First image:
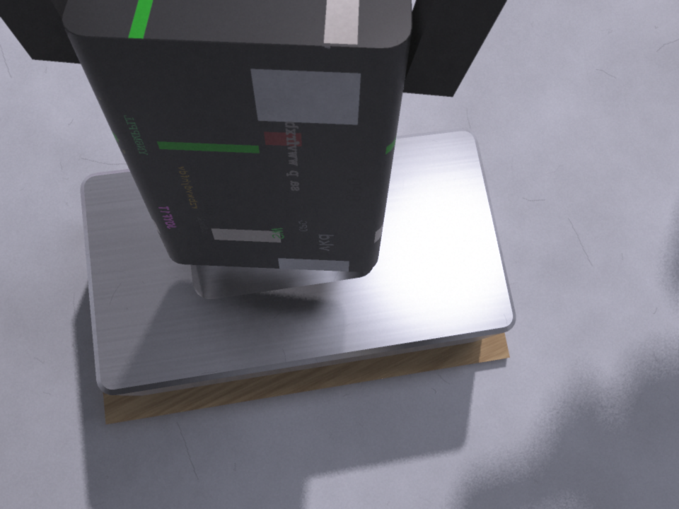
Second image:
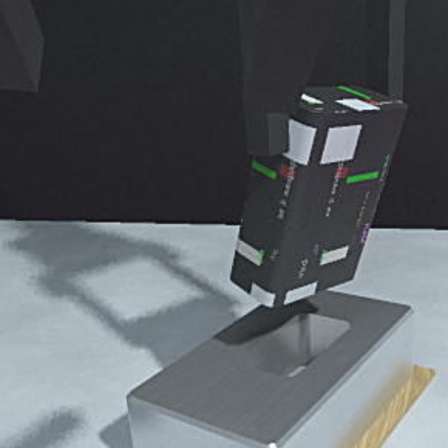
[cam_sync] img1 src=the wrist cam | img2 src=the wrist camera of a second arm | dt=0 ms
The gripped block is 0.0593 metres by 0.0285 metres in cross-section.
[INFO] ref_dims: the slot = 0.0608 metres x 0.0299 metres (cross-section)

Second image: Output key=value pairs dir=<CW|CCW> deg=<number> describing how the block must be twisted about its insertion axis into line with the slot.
dir=CCW deg=12.4
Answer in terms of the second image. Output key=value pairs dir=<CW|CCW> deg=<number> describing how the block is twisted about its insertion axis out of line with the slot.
dir=CW deg=12.4
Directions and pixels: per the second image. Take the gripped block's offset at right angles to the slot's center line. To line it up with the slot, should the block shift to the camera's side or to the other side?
the camera's side
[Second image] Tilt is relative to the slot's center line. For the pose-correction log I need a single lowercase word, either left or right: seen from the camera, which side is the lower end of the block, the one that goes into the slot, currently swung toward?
left
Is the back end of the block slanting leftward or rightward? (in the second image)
It slants rightward.
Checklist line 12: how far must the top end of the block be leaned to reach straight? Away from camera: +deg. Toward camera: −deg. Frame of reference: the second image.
7.6°
